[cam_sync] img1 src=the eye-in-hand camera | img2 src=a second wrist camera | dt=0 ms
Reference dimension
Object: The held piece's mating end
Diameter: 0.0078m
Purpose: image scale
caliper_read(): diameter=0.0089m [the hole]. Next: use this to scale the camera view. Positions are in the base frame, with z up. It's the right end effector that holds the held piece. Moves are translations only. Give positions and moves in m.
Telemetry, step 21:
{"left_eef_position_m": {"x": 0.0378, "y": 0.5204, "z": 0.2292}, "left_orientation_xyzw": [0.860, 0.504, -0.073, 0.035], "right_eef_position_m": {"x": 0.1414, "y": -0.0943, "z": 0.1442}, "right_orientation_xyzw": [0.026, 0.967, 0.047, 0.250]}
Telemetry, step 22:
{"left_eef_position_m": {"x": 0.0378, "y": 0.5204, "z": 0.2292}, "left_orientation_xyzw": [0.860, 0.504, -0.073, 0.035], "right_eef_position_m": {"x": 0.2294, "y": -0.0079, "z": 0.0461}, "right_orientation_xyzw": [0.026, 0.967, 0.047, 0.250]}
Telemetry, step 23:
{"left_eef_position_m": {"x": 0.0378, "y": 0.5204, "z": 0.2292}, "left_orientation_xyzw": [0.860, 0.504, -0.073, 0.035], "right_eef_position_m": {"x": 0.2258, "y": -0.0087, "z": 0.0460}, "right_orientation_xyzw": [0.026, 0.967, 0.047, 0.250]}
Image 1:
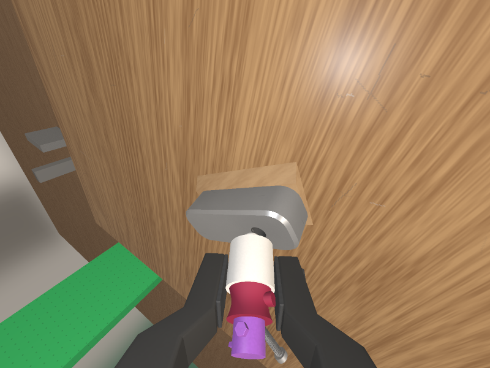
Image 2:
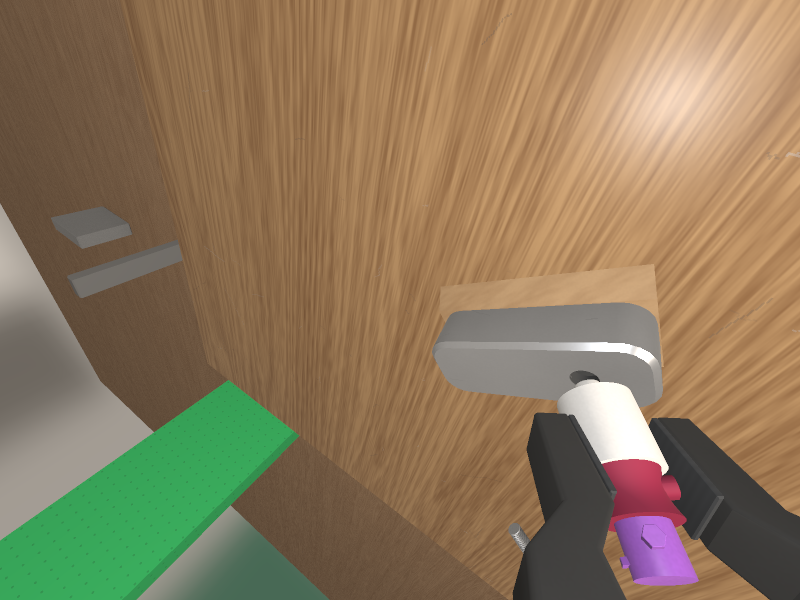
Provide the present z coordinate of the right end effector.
0.0460
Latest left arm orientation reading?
[0.860, 0.504, -0.073, 0.035]
